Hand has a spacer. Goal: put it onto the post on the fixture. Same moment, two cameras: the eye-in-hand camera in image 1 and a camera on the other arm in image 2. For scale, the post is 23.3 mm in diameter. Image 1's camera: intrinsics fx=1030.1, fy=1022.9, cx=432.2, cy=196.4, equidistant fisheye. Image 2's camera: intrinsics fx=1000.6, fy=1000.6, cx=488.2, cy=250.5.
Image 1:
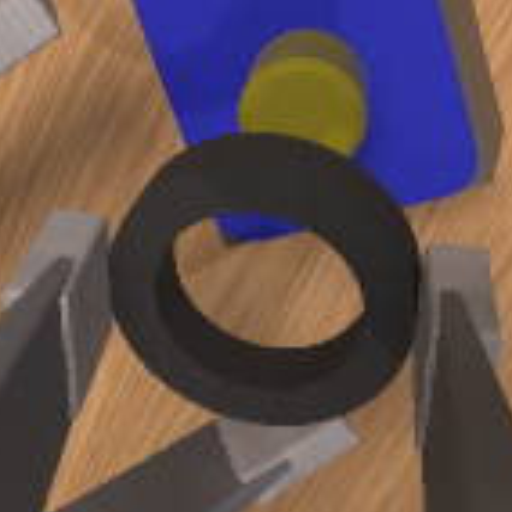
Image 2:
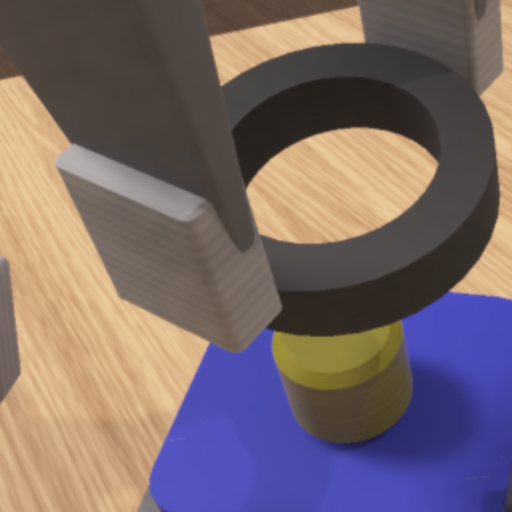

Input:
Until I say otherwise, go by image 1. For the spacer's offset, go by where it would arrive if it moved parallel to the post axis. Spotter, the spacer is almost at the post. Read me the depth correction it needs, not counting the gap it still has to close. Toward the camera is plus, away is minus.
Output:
+9.5 mm
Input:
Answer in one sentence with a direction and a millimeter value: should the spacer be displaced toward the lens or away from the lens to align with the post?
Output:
It should be displaced 9.5 mm toward the lens.
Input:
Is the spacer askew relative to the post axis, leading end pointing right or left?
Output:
right
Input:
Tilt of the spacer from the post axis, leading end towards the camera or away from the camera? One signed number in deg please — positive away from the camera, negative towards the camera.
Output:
-2.9
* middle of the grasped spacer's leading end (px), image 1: (272, 266)
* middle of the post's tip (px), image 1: (301, 121)
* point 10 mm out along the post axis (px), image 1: (296, 144)
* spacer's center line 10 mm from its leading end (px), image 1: (258, 303)
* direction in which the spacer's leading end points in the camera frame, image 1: [0.07, -0.47, 0.88]
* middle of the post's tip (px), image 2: (335, 328)
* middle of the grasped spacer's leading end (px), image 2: (343, 204)
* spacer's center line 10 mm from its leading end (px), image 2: (329, 158)
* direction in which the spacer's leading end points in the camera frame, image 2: [0.07, 0.61, 0.79]
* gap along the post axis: 35.3 mm
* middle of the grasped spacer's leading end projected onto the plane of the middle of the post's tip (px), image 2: (375, 353)
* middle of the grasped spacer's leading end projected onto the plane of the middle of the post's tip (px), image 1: (291, 168)
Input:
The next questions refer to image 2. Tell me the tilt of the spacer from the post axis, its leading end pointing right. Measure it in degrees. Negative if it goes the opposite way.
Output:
2.8
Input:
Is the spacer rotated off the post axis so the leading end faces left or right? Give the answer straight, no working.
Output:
right
